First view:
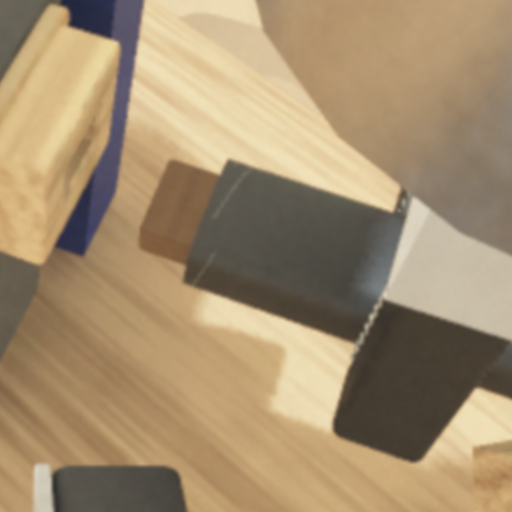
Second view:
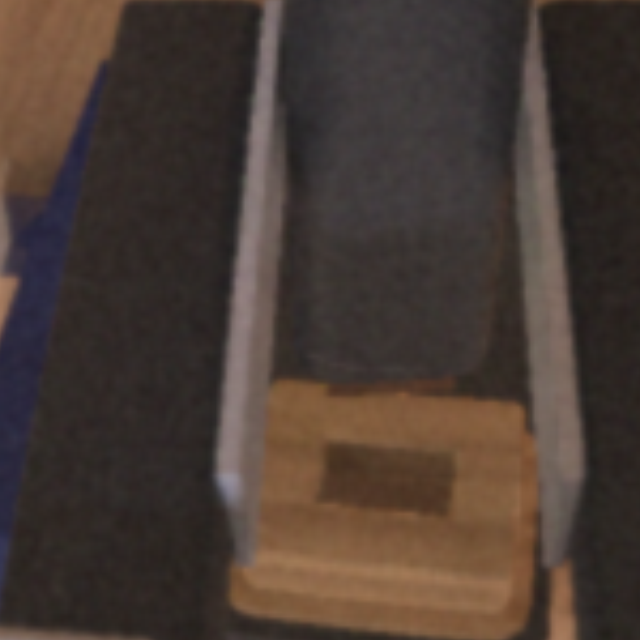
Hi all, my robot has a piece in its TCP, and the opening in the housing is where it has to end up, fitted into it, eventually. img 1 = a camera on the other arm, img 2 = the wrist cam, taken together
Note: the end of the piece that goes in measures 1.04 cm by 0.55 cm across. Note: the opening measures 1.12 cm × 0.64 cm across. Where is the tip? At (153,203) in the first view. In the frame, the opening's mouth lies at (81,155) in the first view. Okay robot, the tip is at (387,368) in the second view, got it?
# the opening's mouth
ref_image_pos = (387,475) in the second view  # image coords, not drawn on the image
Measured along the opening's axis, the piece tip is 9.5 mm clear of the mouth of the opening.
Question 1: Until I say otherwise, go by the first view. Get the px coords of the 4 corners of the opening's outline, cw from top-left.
(100,106), (96,141), (62,205), (65,170)
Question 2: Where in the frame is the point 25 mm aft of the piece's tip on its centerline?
(355,272)
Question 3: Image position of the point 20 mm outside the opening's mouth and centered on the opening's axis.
(242,209)
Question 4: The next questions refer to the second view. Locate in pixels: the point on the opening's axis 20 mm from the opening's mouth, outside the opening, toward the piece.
(394,349)
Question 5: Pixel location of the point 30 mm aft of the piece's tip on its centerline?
(398,126)
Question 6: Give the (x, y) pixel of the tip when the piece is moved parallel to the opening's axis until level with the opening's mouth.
(385,425)
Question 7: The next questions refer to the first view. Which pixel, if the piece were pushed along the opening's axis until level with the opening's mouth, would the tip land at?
(81,178)
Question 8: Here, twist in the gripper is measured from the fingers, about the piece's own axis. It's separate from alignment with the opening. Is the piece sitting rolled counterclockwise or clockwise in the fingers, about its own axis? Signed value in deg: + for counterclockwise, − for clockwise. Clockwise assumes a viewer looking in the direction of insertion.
5
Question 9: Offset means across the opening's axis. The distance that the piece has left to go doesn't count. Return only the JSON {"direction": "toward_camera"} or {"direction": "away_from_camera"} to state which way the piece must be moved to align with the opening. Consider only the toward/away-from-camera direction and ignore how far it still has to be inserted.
{"direction": "toward_camera"}
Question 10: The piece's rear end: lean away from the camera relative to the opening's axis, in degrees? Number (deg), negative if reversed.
0
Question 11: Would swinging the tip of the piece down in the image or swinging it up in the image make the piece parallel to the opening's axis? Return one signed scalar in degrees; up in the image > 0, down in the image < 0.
0
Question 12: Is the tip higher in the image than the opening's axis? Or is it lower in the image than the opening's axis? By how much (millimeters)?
lower, 2.7 mm
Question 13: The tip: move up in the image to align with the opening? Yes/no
yes
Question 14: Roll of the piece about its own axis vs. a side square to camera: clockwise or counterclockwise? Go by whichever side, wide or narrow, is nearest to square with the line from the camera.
clockwise
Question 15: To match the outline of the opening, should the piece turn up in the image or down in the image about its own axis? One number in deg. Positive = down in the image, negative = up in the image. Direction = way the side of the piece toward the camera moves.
-12
